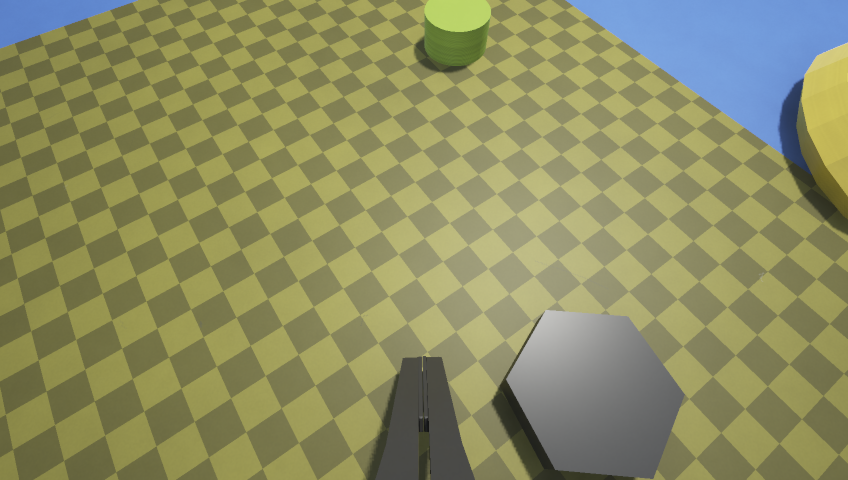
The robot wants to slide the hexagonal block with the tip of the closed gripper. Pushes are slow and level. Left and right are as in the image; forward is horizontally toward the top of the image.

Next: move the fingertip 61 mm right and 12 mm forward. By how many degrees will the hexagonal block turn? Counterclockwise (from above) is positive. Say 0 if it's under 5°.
-27

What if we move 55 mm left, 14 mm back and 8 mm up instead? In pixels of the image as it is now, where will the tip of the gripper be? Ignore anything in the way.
(248, 402)

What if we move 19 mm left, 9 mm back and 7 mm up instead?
(362, 386)

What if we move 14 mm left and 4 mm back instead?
(381, 374)
